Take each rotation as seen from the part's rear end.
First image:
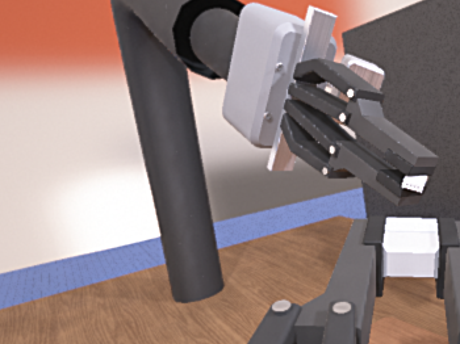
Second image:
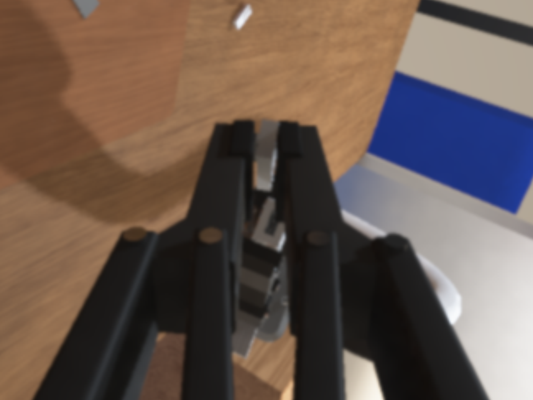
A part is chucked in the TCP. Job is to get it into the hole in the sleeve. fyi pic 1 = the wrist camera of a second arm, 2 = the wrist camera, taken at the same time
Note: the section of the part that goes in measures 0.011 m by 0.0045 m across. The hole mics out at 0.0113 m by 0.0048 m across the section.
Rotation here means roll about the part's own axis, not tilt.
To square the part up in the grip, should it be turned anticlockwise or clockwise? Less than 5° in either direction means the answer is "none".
Anticlockwise
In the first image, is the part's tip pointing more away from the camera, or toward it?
Toward
